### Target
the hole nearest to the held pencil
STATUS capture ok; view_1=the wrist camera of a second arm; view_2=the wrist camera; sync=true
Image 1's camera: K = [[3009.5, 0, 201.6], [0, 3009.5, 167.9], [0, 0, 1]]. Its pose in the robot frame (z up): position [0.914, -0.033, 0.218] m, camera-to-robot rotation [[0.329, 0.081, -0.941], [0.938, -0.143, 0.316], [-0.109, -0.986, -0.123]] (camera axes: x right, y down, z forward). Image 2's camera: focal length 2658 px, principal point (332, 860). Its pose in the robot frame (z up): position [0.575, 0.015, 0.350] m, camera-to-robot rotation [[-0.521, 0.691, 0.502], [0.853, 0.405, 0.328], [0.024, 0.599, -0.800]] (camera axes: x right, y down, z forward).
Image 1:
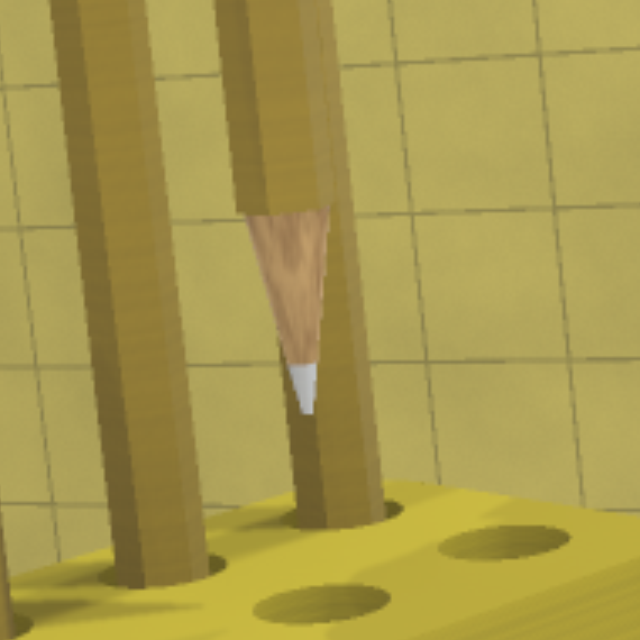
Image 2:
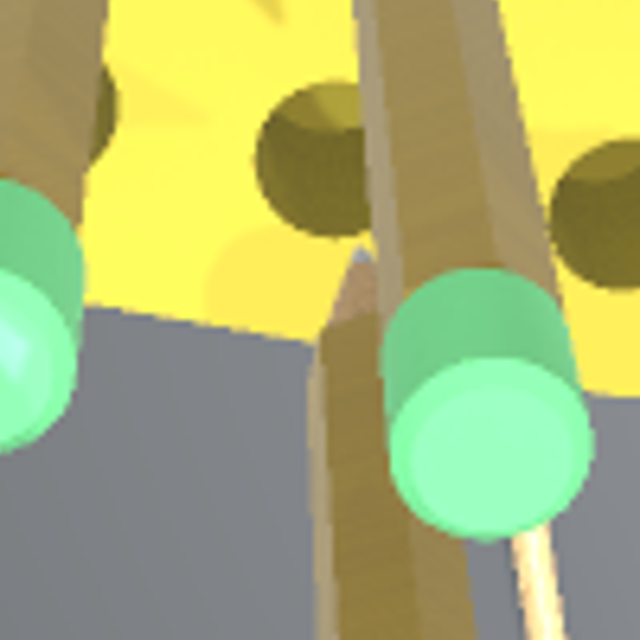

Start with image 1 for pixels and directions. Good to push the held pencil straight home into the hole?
Yes. It's lined up and straight, so push it straight in.
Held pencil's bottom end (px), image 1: (307, 413)
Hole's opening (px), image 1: (321, 603)
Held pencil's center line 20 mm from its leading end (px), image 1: (286, 210)
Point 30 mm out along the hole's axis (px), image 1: (288, 301)
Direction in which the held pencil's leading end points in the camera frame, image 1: [0.11, 0.99, 0.12]
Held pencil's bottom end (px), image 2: (360, 251)
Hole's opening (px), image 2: (336, 161)
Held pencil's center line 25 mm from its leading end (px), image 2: (374, 400)
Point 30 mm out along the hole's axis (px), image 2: (346, 319)
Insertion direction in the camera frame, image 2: [-0.02, -0.60, 0.80]
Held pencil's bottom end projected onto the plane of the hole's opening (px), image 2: (353, 157)
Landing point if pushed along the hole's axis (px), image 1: (327, 599)
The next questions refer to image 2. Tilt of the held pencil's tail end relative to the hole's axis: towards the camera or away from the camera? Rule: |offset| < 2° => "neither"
neither
